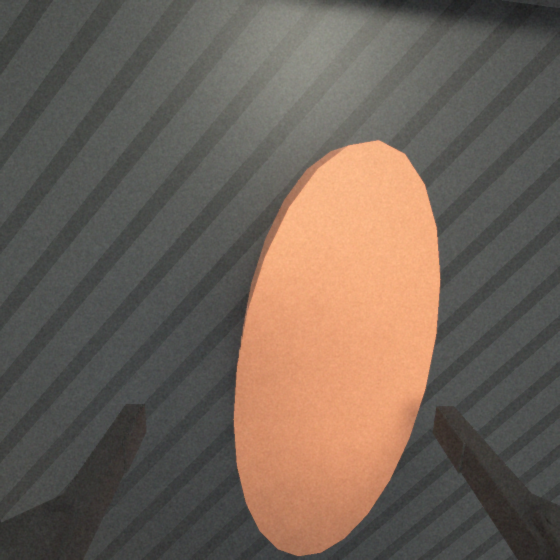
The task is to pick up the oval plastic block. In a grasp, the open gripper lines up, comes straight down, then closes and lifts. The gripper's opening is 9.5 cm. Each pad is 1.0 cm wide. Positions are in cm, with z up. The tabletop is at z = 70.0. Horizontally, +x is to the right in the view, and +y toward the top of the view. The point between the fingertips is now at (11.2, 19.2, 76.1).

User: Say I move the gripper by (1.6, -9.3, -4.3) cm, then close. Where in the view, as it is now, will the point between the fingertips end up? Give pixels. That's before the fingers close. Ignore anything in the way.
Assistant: (317, 531)

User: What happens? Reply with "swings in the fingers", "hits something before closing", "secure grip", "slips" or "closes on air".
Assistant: closes on air

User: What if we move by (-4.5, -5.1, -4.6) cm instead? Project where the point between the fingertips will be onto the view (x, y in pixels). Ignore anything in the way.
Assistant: (189, 457)

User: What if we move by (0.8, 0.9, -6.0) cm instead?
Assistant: (301, 326)

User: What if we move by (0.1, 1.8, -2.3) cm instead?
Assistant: (292, 339)
